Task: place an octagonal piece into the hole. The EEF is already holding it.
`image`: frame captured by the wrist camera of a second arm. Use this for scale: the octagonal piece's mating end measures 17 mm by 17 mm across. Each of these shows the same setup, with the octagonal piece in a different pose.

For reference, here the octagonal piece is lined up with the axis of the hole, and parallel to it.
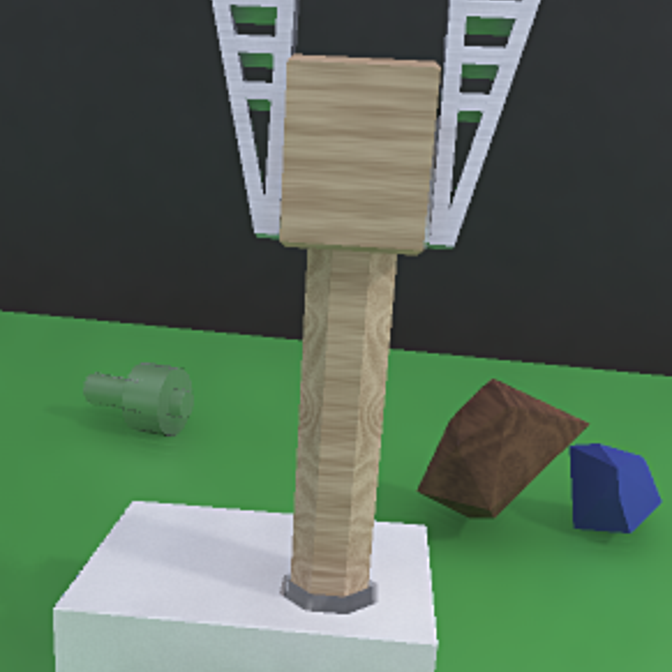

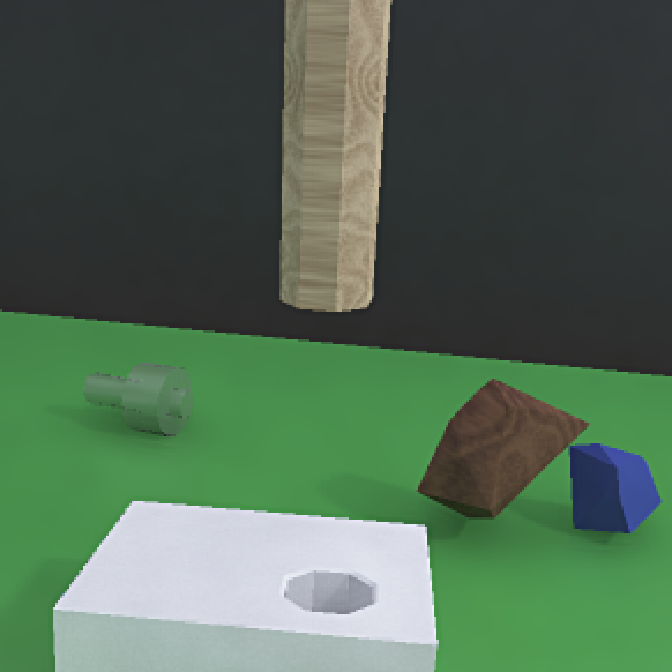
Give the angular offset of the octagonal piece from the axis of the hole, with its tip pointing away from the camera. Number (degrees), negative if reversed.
+5
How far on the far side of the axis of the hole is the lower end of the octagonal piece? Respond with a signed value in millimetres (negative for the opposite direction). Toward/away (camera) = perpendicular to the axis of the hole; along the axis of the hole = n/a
-1.1
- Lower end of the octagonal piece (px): [326, 299]
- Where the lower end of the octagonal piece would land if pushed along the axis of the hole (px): [308, 589]

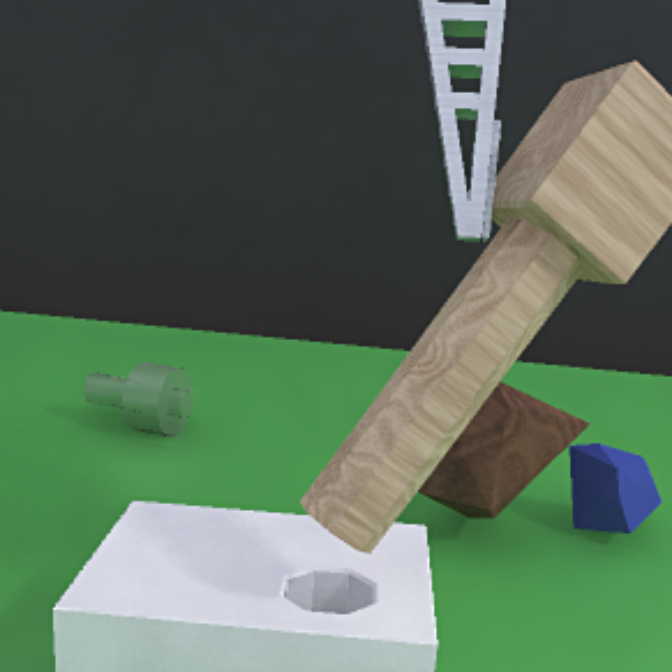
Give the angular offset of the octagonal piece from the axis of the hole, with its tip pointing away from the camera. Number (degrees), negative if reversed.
-14
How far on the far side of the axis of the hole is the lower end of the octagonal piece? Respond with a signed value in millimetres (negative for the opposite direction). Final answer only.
-5.2
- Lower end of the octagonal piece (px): [334, 527]
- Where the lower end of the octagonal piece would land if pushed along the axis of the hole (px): [329, 600]

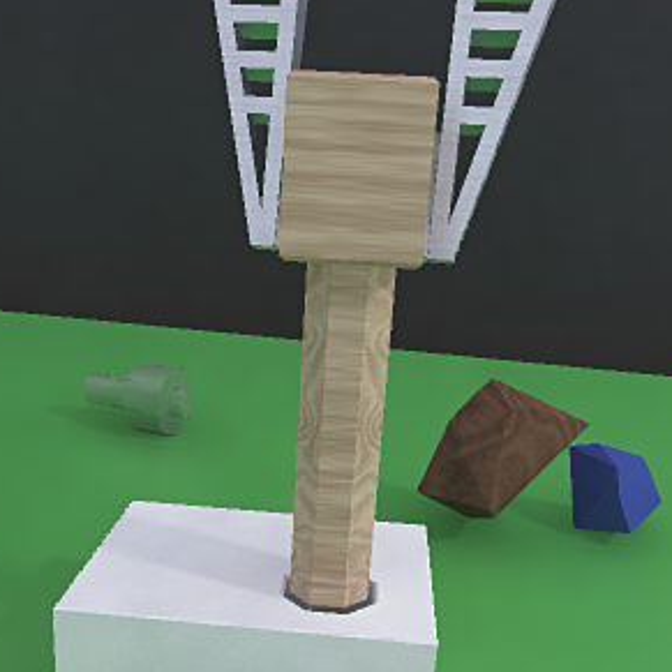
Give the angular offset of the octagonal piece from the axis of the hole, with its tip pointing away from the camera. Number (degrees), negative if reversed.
0
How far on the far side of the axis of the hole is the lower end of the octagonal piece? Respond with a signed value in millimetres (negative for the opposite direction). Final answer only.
-0.4
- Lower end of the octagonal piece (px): [329, 587]
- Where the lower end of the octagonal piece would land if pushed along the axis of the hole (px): [329, 589]

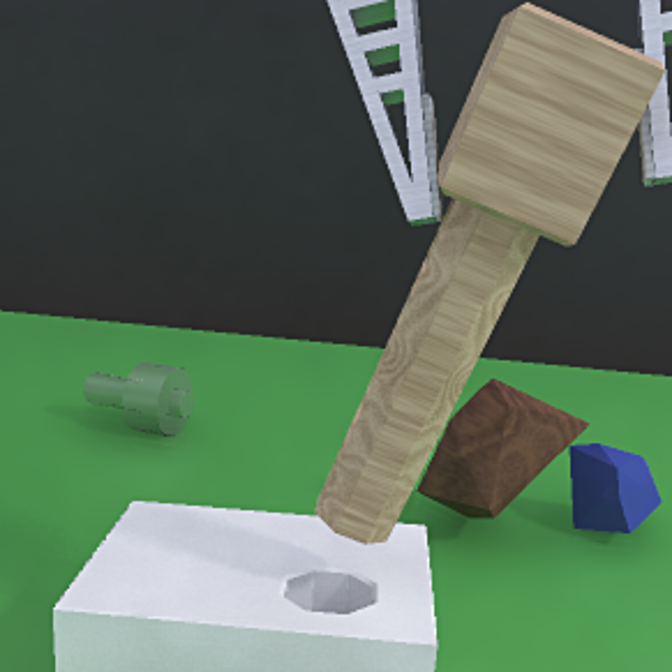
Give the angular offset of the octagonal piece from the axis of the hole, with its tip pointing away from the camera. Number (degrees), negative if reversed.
+5
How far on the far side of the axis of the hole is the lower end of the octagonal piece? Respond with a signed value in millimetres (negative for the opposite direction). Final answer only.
+5.1
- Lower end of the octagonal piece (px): [351, 520]
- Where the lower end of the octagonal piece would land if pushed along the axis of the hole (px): [347, 579]

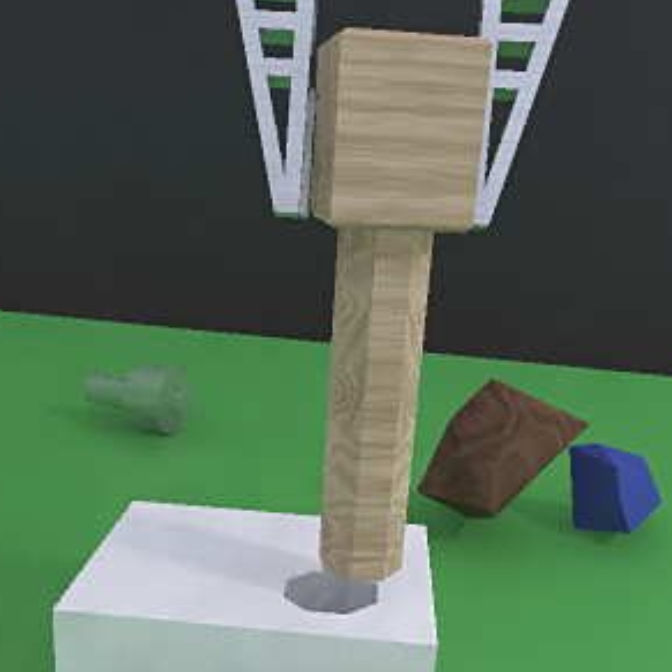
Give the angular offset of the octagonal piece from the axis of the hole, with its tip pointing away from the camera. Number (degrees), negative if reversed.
0
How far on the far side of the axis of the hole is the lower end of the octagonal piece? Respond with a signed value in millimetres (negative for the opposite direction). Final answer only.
0.0
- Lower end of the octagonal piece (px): [359, 562]
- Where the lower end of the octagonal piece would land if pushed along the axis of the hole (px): [357, 591]

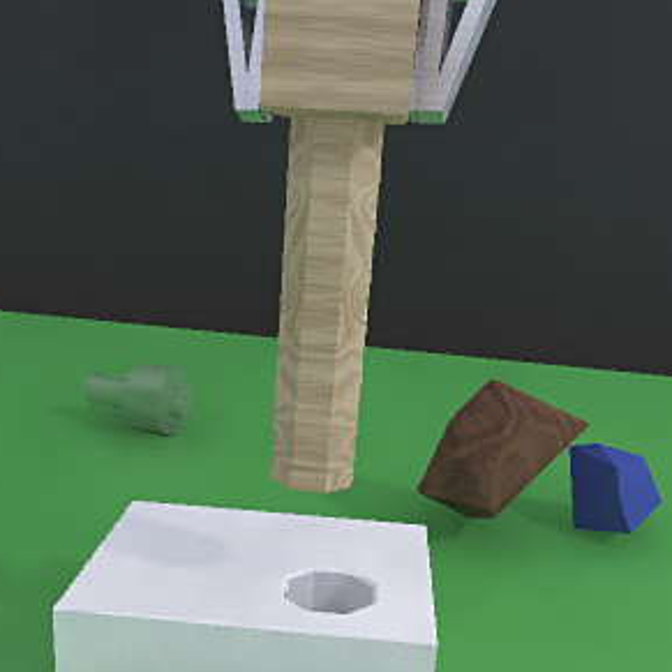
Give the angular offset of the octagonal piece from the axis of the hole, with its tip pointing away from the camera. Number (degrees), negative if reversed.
0
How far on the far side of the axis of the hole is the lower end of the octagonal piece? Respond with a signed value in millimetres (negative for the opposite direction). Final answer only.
+2.3
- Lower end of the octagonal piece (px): [312, 476]
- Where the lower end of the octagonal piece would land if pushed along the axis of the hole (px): [305, 582]

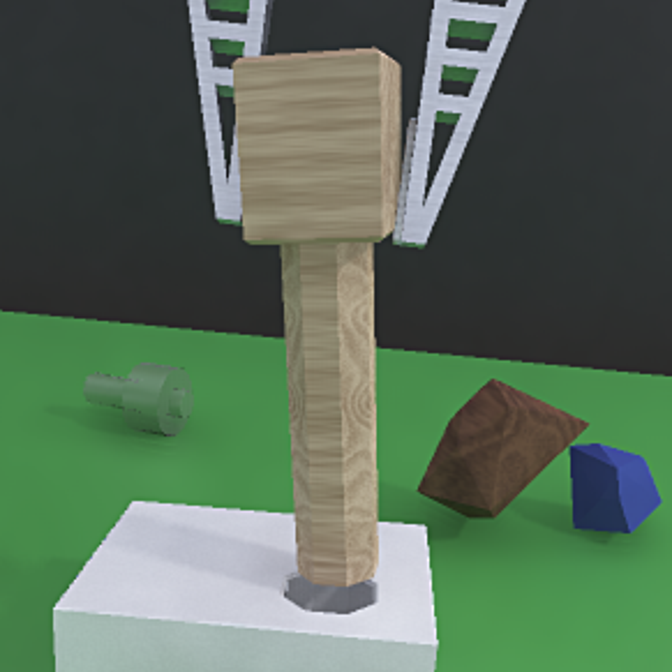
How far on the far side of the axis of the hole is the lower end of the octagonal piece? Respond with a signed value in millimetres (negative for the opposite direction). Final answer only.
+2.3
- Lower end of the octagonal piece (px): [338, 567]
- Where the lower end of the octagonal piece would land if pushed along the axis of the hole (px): [337, 584]
